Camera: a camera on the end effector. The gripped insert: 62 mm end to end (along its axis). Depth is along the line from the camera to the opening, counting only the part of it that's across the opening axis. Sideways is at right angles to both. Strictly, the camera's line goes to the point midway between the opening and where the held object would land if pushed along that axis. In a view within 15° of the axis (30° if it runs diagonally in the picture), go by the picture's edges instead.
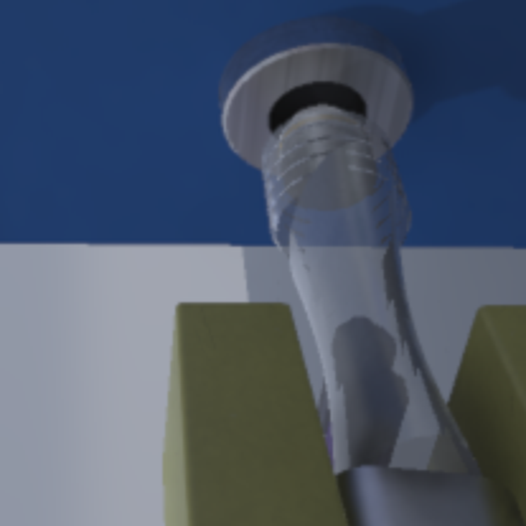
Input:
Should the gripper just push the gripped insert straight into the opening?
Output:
Not yet. Swing the gripped insert's back end 6 degrees away from the viewer, pivoting on its tip. Then push it straight in.
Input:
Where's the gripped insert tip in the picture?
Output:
(319, 130)
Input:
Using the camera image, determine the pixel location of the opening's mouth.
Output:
(317, 117)
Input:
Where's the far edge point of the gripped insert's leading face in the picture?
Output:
(325, 154)
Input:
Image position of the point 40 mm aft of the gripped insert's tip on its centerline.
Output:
(380, 412)
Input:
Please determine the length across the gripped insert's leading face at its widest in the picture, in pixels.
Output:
65 px
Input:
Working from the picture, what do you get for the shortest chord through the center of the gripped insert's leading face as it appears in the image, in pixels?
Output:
48 px
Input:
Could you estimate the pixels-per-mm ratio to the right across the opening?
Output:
8.9
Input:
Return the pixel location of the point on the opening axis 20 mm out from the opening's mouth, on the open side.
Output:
(347, 246)
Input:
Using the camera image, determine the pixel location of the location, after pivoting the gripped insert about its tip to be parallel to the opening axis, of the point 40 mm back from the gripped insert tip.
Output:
(391, 439)
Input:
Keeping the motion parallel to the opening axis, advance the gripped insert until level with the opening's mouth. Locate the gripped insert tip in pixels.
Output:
(317, 119)
